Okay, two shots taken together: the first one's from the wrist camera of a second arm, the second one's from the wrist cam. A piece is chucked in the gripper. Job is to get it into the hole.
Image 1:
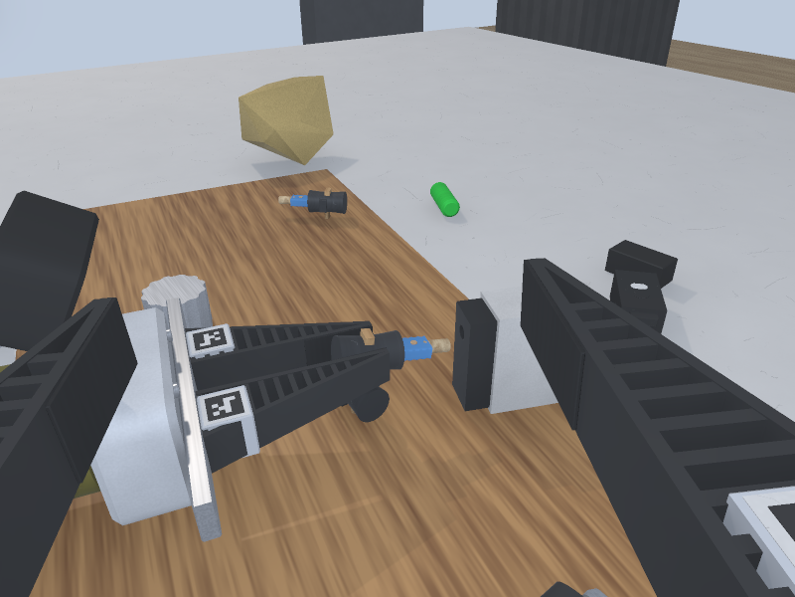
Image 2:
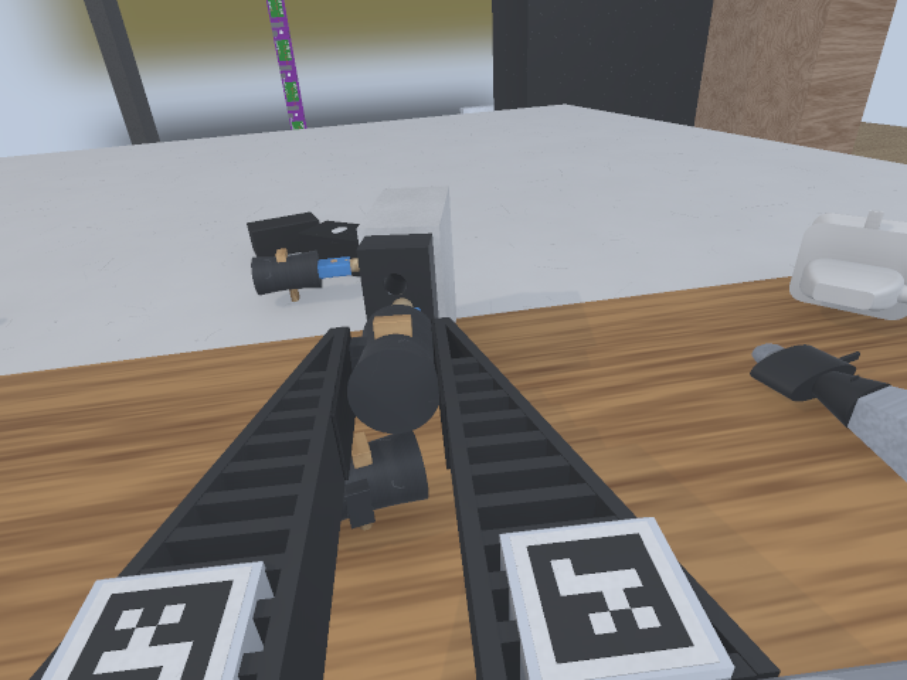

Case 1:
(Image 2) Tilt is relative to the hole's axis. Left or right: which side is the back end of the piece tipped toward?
Right
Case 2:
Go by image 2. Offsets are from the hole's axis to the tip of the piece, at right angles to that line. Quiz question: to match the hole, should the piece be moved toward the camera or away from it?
Toward it
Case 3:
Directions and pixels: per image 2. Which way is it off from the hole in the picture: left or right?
Right
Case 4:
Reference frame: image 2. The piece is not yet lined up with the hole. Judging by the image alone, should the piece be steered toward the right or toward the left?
Toward the left
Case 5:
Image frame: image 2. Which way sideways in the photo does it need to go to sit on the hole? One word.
left
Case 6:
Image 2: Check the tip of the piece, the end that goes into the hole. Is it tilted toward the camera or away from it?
Away from it
